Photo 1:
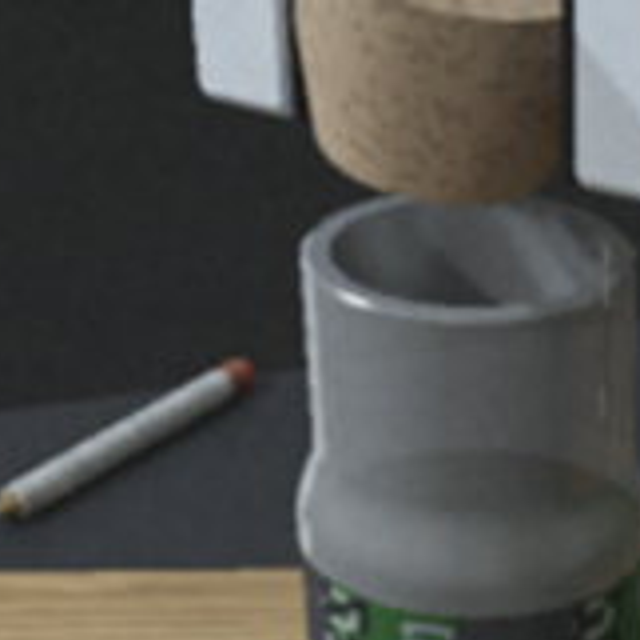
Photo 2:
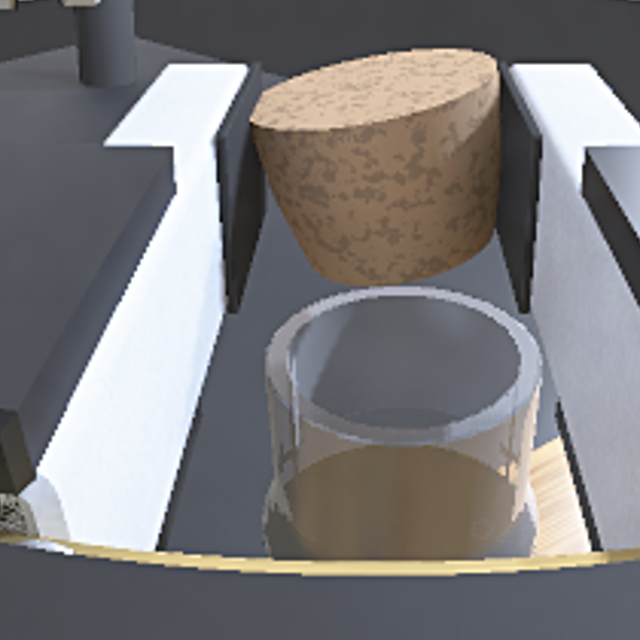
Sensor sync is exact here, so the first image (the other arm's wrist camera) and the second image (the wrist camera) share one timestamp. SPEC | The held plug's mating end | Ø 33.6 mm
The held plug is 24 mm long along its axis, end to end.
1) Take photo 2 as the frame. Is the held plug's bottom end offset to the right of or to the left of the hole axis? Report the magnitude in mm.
Left, 0.5 mm
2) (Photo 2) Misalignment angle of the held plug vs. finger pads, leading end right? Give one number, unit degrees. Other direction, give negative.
+10.8
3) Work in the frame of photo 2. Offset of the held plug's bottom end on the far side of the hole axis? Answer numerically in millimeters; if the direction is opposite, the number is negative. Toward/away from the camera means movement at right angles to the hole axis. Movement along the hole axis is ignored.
+7.6
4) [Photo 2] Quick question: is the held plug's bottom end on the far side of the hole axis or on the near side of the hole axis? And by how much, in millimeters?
Far side, 7.6 mm
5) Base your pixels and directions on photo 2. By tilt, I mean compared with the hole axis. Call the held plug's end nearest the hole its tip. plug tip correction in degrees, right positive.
-10.9
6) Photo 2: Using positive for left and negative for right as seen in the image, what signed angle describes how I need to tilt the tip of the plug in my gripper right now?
10.9°
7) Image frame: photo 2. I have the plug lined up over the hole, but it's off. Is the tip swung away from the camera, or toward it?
Toward the camera.
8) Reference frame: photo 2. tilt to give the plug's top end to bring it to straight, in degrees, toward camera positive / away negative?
+2.3°
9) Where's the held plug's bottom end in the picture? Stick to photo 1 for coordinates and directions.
[435, 143]
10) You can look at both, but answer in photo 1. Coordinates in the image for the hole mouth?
[469, 250]
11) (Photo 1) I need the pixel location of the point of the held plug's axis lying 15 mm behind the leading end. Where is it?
[449, 20]
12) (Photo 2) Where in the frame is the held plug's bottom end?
[401, 239]
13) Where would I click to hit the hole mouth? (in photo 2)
[403, 354]
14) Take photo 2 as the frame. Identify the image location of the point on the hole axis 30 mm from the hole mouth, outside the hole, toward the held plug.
[406, 170]
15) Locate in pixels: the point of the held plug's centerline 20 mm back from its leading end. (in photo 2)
[375, 112]
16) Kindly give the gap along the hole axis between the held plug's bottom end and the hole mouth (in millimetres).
15.6 mm
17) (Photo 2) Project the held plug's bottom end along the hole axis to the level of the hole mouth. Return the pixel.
[400, 326]
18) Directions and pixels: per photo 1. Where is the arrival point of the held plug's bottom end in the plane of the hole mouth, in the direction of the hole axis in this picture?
[439, 271]
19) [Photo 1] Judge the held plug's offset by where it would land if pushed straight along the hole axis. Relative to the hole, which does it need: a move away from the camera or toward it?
away
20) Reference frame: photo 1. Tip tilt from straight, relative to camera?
8.0° away from the camera.
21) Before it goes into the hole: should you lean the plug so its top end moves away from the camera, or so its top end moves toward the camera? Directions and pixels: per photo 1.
away
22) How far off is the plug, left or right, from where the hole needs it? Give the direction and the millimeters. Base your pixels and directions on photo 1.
3.7 mm left
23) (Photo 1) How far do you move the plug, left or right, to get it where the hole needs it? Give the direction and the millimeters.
3.7 mm right
